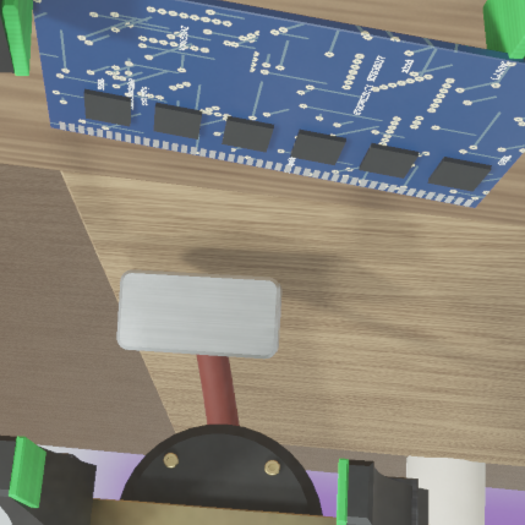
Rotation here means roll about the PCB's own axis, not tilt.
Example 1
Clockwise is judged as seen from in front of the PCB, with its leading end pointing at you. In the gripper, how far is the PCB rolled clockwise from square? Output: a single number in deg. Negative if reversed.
-11

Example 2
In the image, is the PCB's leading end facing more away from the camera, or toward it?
away

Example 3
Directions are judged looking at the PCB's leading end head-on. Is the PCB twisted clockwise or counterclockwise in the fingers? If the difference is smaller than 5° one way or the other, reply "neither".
counterclockwise
